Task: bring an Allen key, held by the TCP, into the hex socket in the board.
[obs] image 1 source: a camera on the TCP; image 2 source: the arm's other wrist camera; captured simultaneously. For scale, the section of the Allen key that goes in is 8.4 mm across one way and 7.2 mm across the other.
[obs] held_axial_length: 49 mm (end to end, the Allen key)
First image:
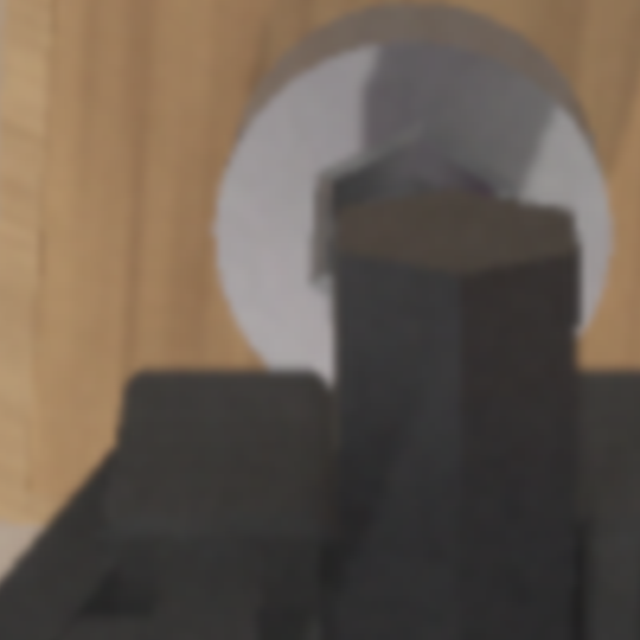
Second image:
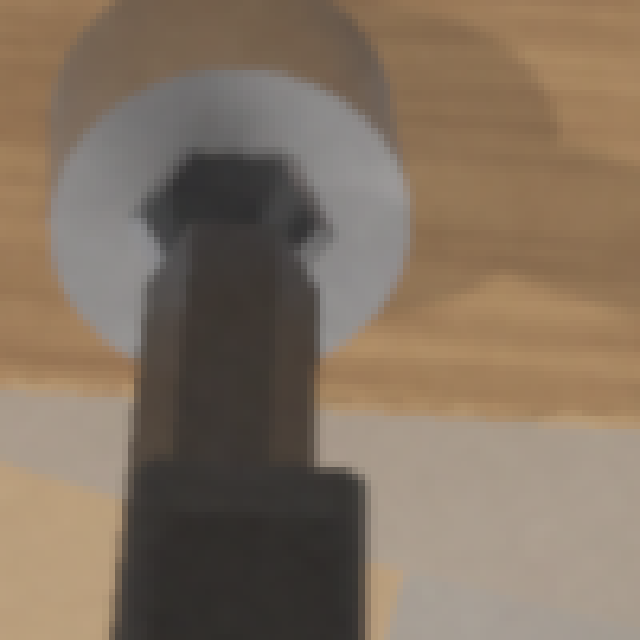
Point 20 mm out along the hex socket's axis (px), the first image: (409, 351)
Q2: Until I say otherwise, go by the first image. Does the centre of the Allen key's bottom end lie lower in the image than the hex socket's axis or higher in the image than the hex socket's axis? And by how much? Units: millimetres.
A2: Lower, 0.1 mm
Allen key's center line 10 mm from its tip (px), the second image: (225, 400)
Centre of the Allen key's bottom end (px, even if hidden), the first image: (414, 263)
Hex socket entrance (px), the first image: (412, 236)
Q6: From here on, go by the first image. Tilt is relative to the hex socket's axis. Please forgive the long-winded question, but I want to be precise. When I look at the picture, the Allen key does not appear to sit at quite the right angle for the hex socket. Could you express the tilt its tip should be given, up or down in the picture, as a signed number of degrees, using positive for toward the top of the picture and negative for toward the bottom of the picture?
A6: -5°
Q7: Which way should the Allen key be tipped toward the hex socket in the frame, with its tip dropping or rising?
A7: dropping
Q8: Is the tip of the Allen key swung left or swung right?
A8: It's swung left.
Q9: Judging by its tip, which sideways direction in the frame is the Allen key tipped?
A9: Left
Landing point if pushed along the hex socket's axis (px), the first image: (414, 238)
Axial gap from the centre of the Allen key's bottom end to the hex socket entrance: 4.8 mm
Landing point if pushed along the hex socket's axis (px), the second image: (229, 230)
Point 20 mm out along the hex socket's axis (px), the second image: (250, 457)
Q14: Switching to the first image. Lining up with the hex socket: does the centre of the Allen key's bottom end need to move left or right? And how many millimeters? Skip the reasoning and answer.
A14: Left, 0.1 mm
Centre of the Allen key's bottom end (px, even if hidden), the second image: (233, 281)
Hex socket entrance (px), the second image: (230, 229)
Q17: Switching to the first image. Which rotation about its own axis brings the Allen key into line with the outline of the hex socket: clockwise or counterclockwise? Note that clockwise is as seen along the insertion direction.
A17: Clockwise
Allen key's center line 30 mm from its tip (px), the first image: (435, 525)
